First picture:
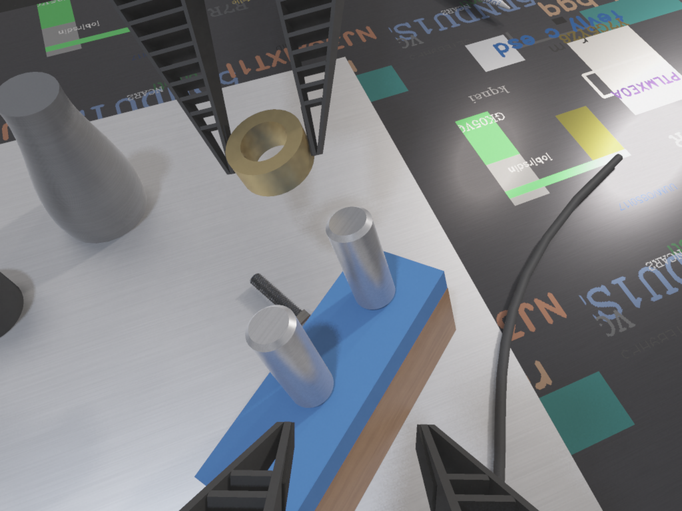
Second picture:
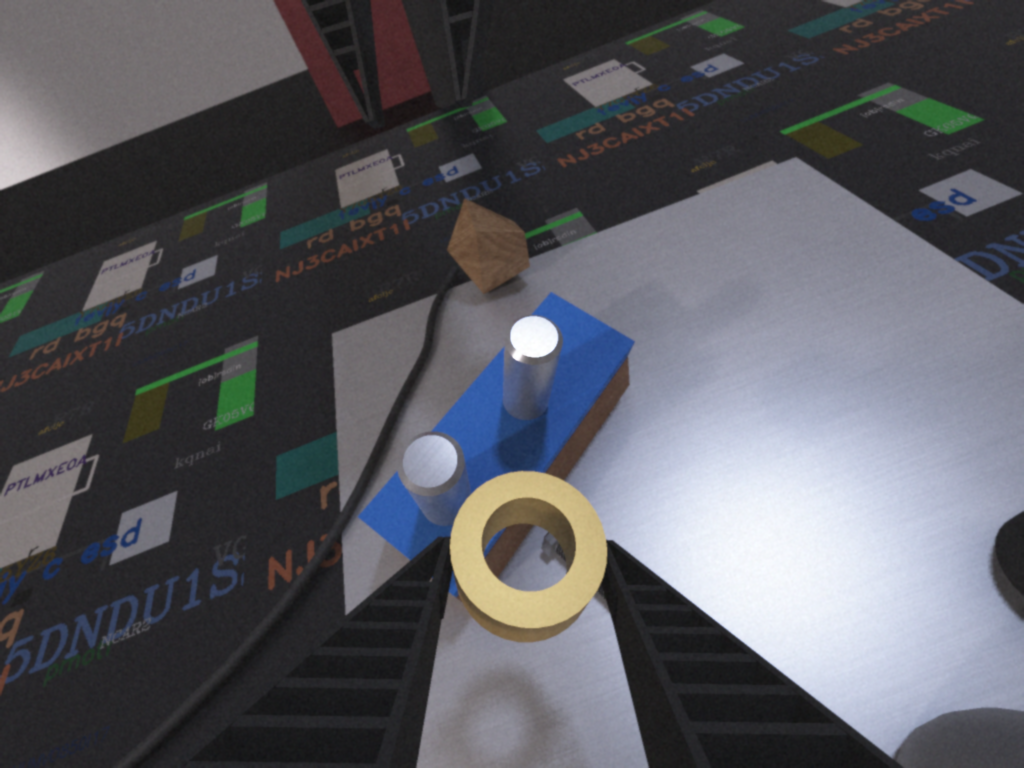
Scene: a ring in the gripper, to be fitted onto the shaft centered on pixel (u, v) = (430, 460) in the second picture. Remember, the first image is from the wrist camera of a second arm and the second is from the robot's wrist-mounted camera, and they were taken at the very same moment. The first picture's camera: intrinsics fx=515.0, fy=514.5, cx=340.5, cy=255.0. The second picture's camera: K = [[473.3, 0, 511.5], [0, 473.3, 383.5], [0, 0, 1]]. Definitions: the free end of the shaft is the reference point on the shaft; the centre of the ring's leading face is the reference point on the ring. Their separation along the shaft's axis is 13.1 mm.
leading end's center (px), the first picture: (277, 164)
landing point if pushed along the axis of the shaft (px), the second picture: (521, 569)

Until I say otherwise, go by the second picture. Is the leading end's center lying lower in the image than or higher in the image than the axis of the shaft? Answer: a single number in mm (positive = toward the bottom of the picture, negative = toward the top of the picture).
+29

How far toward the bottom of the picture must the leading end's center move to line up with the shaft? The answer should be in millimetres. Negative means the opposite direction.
-29
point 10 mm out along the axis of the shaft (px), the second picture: (425, 449)
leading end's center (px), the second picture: (524, 564)
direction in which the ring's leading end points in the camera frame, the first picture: [0.26, 0.45, 0.85]

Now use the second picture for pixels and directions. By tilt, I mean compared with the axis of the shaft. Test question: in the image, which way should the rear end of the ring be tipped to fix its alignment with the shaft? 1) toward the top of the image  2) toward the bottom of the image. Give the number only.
2

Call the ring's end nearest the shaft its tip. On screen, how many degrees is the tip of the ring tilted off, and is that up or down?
12°, down
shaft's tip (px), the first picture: (347, 220)

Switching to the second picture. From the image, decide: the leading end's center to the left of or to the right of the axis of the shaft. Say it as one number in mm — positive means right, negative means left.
+26

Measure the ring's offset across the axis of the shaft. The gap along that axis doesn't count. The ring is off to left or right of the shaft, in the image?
Right
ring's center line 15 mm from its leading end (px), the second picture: (528, 542)
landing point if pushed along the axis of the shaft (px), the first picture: (288, 186)
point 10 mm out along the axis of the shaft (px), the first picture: (340, 203)
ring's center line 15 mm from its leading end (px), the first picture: (263, 141)
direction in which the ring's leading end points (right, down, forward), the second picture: [-0.04, 0.61, 0.79]

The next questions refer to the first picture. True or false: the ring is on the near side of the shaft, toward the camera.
False

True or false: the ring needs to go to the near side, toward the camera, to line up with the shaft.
True

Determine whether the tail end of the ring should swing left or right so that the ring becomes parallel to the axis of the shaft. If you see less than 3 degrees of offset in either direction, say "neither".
right

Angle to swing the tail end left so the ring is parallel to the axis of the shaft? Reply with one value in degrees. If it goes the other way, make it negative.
-4
